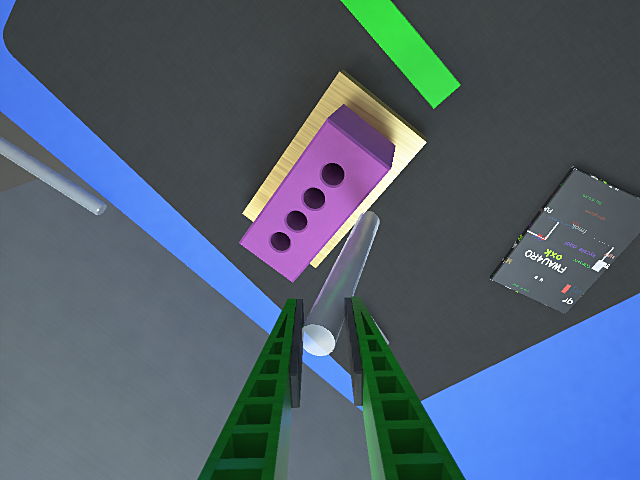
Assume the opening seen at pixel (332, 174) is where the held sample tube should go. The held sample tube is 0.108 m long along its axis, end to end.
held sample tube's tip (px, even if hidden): (368, 220)
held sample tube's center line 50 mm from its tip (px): (351, 260)
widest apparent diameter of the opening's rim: 23 px
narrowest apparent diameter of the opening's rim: 22 px
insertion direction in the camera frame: [0.21, -0.43, 0.88]
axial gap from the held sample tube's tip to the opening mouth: 4.8 mm
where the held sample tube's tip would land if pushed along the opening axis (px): (369, 217)
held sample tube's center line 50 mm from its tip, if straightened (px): (357, 264)
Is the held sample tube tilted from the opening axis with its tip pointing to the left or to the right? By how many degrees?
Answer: right, 4°
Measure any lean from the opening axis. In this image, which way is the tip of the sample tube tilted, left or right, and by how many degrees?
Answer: Right, 4 degrees
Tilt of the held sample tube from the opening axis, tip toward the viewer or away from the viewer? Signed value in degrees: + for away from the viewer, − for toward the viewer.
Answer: 1
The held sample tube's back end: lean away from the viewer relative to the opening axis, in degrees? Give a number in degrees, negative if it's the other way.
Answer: -1
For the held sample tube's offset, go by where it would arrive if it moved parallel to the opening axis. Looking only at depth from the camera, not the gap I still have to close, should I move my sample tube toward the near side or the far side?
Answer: Toward the near side.
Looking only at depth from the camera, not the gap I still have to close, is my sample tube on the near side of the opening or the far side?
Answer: It's on the far side.
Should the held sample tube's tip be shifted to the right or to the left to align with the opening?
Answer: left
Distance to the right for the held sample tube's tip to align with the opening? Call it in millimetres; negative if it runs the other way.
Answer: -28.0
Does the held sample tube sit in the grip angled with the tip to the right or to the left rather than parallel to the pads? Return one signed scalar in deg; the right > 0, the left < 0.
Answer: 15
